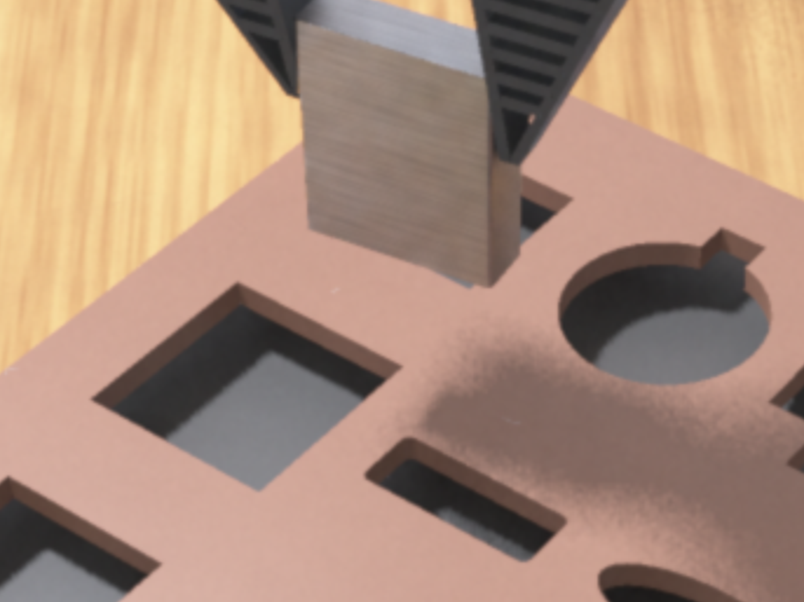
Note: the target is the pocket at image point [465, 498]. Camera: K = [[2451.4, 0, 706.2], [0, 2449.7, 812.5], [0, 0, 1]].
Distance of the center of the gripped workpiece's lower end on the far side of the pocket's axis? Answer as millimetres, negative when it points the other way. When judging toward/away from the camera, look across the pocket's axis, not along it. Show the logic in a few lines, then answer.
Leading end at (414, 241), pocket at (465, 498)
Gap along the axis ≈ 42.6 mm
Pushed straight in, it lands at (429, 411)
Its miss has a component of 88.3 px away from the camera
Scale that way ≈ 3.59 px/mm
Offset = 88.3 / 3.59 = 24.6 mm
Final answer: 24.6
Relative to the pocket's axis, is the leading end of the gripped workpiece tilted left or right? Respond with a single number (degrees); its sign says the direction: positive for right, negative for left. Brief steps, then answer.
Leading end at (414, 241)
30 mm back along its center line: (410, 98)
If it were straight, that would be at (402, 104)
The difference has a component of 8.6 px right
At about 5.74 px/mm, that's 8.6 / 5.74 = 1.5 mm
Its top leans asin(1.5 / 30) = 3° that way, so its leading end points left
Final answer: -3
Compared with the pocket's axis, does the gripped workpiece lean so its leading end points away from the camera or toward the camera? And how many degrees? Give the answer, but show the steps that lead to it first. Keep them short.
If it were straight, the gripped workpiece would be seen about 51° from end-on
It's seen about 54° from end-on
Its top leans 54 - 51 = 3° away from the camera, so its leading end points toward the camera
Final answer: 3° toward
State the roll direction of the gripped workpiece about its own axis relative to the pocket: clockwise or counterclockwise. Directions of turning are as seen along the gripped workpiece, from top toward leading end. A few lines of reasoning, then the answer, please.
Across its leading end, its midline runs from (323, 211) to (506, 271)
Matched to the pocket, that would run from (334, 202) to (496, 281)
So it's rolled about 11° counterclockwise
Final answer: Counterclockwise
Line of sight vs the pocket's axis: 45°
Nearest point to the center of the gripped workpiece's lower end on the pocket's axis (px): (452, 328)
